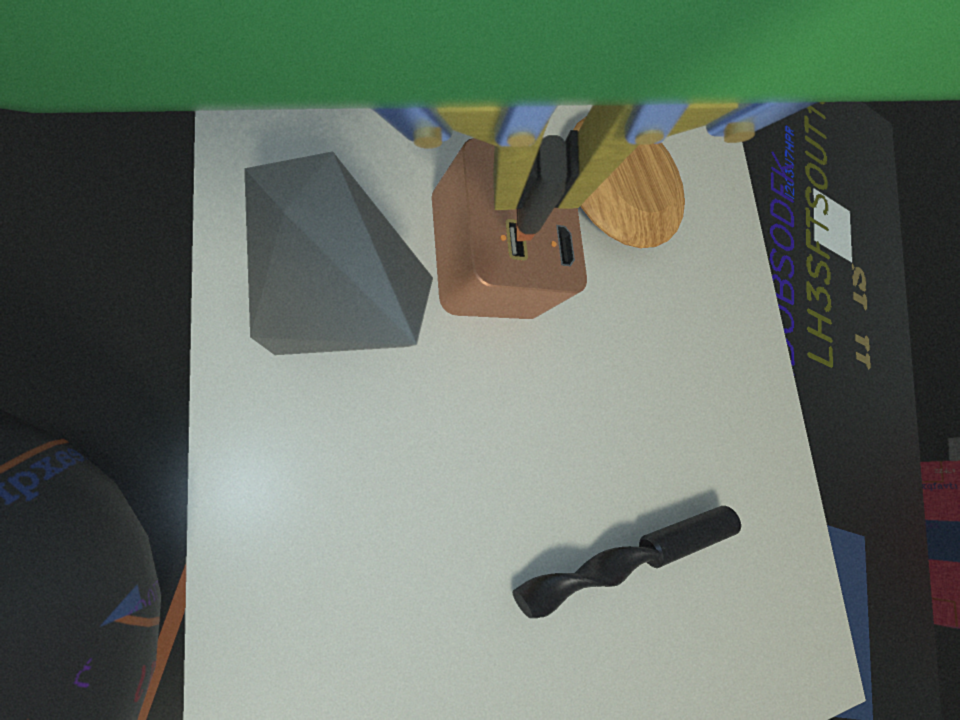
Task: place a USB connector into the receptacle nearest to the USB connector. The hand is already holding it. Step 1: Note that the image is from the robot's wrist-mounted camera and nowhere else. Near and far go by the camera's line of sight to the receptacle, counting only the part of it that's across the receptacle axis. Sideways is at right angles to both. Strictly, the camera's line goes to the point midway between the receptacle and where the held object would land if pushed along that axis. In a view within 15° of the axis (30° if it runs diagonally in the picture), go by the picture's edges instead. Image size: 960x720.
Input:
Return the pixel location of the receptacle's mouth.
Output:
(516, 239)

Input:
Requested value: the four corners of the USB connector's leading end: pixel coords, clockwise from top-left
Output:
(515, 202), (530, 202), (531, 240), (517, 241)

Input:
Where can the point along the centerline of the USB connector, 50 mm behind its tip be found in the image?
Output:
(553, 160)

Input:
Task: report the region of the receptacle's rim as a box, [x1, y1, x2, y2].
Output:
[508, 222, 524, 257]

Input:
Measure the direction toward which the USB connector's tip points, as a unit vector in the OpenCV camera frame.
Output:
[-0.04, -0.01, 1.00]

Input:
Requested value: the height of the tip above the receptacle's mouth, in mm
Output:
14.0 mm

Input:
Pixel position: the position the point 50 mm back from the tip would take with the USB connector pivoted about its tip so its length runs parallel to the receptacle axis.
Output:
(632, 120)

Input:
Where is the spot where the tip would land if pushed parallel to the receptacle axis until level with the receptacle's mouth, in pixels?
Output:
(503, 240)

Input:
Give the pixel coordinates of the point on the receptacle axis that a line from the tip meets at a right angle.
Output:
(537, 220)

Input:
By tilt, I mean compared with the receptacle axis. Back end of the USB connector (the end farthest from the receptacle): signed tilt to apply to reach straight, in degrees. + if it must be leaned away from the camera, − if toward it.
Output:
25.7°

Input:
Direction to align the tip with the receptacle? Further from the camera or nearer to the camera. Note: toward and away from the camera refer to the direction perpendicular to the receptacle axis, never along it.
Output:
Further

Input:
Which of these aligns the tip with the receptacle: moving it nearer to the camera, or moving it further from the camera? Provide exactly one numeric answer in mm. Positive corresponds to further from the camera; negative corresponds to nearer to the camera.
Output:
+4.7

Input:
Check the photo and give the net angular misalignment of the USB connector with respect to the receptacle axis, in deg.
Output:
26.3 degrees
